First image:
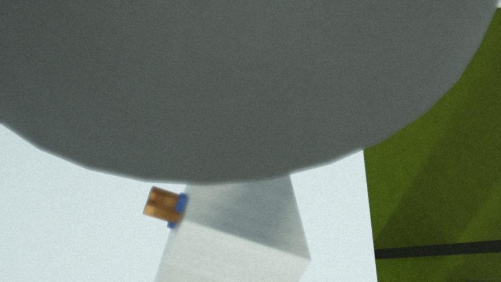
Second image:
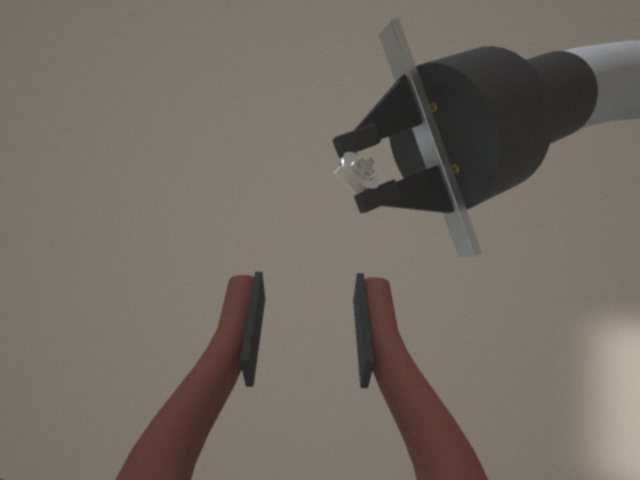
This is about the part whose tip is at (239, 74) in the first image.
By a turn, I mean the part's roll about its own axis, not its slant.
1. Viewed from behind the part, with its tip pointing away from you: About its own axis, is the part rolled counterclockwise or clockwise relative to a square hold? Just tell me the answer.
clockwise
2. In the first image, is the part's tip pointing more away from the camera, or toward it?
away
